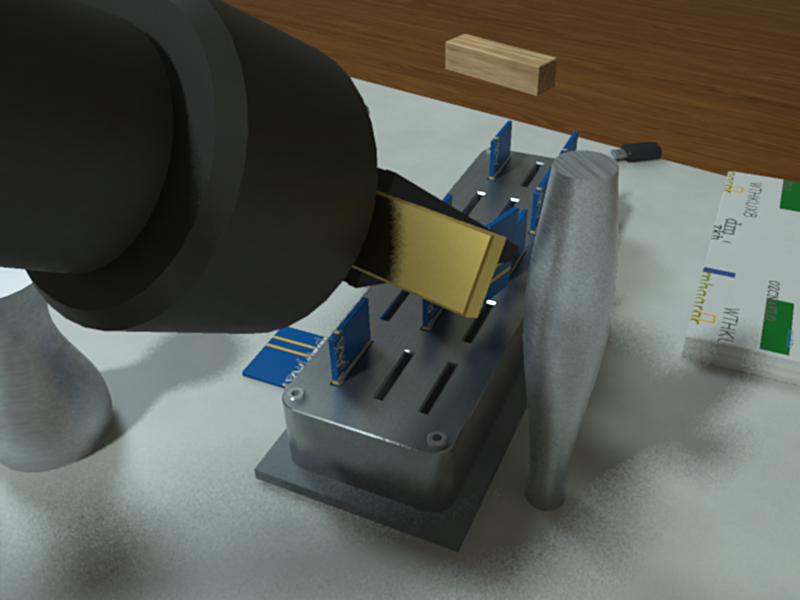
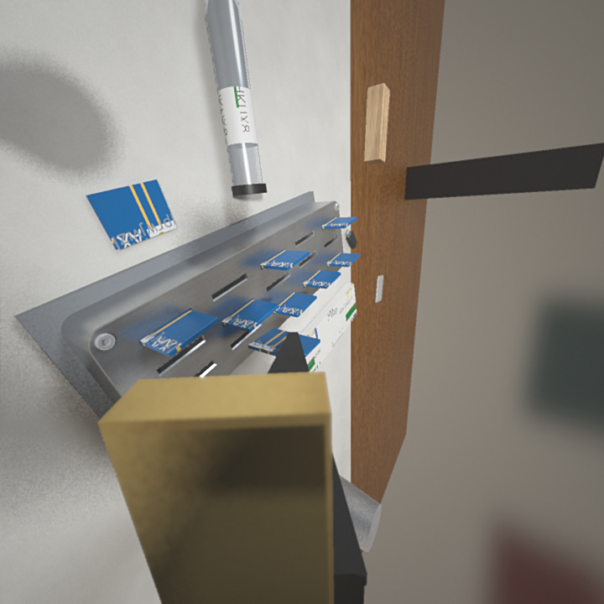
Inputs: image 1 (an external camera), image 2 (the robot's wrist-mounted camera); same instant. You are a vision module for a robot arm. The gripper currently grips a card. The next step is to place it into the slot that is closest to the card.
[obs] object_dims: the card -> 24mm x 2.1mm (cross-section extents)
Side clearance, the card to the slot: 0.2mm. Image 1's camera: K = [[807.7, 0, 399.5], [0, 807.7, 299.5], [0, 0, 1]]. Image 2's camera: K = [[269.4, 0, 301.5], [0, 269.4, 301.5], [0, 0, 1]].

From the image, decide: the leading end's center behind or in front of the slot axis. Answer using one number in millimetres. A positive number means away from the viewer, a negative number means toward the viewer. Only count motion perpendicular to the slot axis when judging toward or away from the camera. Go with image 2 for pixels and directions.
+2.9
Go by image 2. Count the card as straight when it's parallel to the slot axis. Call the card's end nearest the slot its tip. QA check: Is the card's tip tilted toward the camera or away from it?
The tip is tilted 5° toward the camera.
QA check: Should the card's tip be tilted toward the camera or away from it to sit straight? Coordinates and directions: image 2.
The tip should be tilted 5° away from the camera.
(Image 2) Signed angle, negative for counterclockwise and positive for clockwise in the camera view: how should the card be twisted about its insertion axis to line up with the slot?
-13°
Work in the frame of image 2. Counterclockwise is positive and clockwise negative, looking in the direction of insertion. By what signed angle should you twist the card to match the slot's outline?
+13°
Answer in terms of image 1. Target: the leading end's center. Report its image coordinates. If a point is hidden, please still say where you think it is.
(487, 299)
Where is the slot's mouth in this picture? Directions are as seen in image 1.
(479, 321)
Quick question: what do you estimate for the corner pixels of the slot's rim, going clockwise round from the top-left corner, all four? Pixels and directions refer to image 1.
(487, 301), (494, 302), (470, 342), (463, 340)
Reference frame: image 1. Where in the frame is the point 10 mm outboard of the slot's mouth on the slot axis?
(480, 298)
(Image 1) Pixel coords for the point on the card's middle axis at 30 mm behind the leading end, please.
(497, 224)
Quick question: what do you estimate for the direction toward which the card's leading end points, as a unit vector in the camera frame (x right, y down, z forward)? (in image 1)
[-0.05, 0.82, 0.57]
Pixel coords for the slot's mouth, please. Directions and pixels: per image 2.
(247, 334)
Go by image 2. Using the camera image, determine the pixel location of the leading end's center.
(261, 337)
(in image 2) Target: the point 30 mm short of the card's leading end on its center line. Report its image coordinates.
(307, 349)
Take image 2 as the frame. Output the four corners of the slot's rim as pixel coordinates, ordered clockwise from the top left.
(231, 345), (259, 321), (260, 324), (232, 348)
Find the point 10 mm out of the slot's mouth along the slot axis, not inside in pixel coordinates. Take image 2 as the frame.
(259, 337)
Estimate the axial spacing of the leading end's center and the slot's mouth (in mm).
8.7 mm
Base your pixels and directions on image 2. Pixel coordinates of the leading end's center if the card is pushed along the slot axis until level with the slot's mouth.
(250, 334)
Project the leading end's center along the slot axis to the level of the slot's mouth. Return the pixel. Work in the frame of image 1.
(486, 318)
